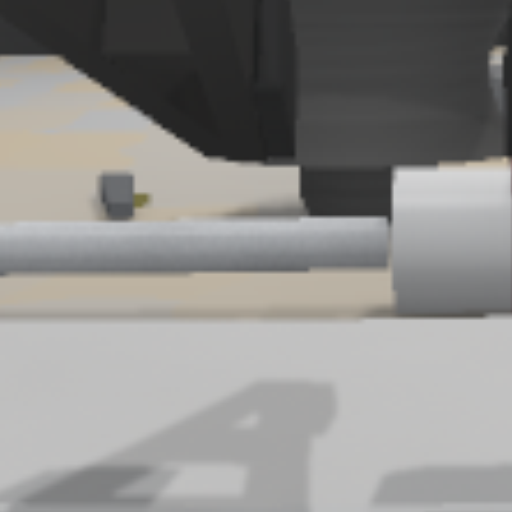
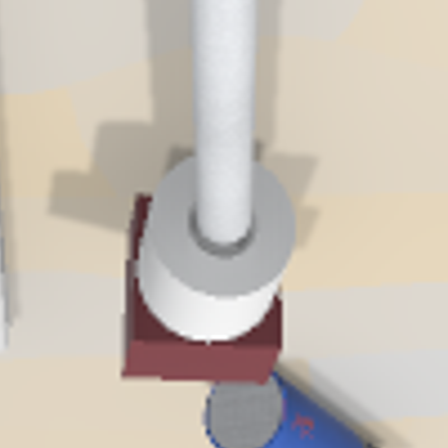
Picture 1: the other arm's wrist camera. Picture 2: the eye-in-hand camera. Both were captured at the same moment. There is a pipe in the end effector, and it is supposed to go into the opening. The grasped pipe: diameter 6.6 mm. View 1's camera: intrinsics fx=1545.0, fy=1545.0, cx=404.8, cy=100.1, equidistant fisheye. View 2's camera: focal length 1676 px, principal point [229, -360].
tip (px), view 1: [387, 242]
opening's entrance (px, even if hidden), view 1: [396, 240]
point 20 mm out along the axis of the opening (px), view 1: [237, 240]
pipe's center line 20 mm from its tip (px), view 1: [227, 246]
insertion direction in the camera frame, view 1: [1.00, -0.01, -0.05]
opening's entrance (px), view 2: [222, 222]
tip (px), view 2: [224, 217]
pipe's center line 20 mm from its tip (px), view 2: [224, 142]
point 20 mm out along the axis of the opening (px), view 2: [246, 149]
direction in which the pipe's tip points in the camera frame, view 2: [0.00, 0.67, 0.74]
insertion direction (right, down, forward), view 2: [-0.14, 0.66, 0.74]
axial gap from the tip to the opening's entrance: 1.1 mm
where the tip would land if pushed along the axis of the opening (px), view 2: [222, 220]
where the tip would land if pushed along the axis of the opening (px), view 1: [396, 242]

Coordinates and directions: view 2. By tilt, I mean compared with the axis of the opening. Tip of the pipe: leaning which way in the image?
Right

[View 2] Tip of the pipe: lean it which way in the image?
Left

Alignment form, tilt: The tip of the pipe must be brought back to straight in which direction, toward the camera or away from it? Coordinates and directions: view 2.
The tip must be brought back 2.3° toward the camera.
